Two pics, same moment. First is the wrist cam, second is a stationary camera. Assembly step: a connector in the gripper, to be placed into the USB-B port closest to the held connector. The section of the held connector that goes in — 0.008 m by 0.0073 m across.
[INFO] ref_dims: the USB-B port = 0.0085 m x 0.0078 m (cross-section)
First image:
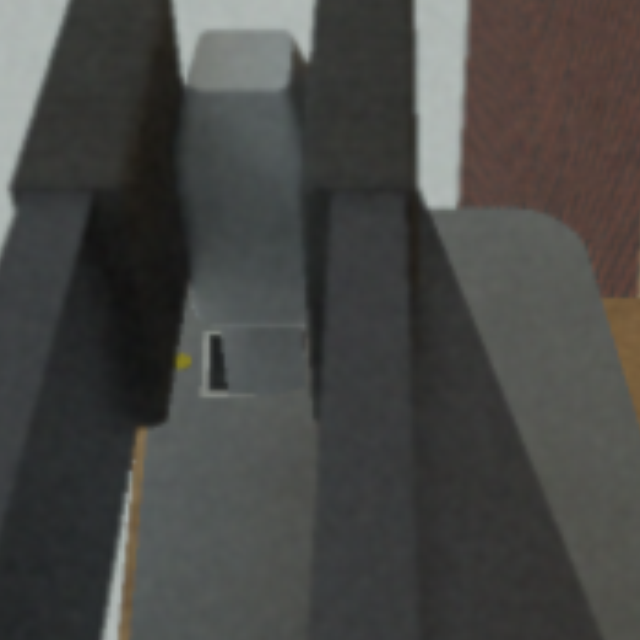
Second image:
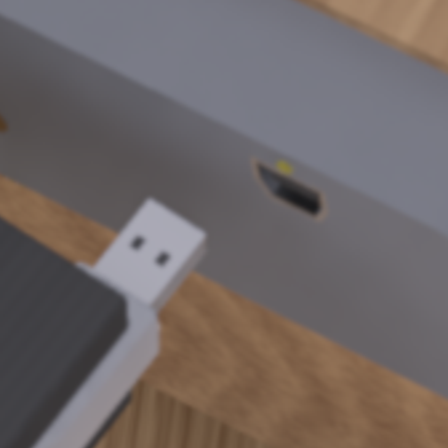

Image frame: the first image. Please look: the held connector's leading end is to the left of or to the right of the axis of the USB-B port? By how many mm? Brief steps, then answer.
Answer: Tip at (270, 365), USB-B port at (245, 363)
Gap along the axis ≈ 9.5 mm
Pushed straight in, it lands at (267, 432)
Its miss has a component of 24.1 px to the right
Scale that way ≈ 9.62 px/mm
Offset = 24.1 / 9.62 = 2.5 mm
Final answer: Right, 2.5 mm
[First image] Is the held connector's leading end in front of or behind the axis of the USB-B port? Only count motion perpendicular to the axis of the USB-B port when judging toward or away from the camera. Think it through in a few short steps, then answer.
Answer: The first image: tip at (270, 365), USB-B port at (245, 363)
The second image: tip at (179, 229), USB-B port at (290, 191)
Let g be the gap along the axis, d the offset away from the first image's camera, and s the offset to the right in the first image
s ≈ 2.5 mm
In the first image it looks -0.2 mm out along the axis: 0.71 g + 0.71 d - 0.01 s = -0.2
In the second image it looks 10.7 mm out along the axis: 0.94 g - 0.1 d + 0.32 s = 10.7
Solving: g = 9.5 mm, d = -9.7 mm
Final answer: In front
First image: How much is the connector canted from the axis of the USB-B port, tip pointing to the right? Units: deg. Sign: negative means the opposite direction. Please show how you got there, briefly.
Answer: Tip at (270, 365)
30 mm back along its center line: (248, 128)
If it were straight, that would be at (279, 112)
The difference has a component of 30.0 px to the left
At about 11.99 px/mm, that's 30.0 / 11.99 = 2.5 mm
Its rear end leans asin(2.5 / 30) = 5° that way, so its tip points to the right
Final answer: 5
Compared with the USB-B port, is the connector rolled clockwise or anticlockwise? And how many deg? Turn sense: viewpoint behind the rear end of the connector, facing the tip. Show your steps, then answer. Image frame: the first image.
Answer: Across its tip, its midline runs from (232, 365) to (307, 365)
Matched to the USB-B port, that would run from (232, 367) to (307, 363)
So it's rolled about 5° clockwise
Final answer: Clockwise, 5 degrees
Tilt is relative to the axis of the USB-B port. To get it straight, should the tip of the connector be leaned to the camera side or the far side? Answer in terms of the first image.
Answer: Lean it 4° to the camera side.
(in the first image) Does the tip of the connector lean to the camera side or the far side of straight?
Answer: It leans to the far side, by 4°.
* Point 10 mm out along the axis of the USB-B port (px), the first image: (247, 293)
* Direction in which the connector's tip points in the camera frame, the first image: [0.00, 0.76, 0.65]
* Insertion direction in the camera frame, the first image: [-0.08, 0.80, 0.59]
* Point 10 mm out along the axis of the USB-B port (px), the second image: (247, 260)
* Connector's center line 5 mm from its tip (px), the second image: (154, 260)
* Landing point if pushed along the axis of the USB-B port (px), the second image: (220, 164)
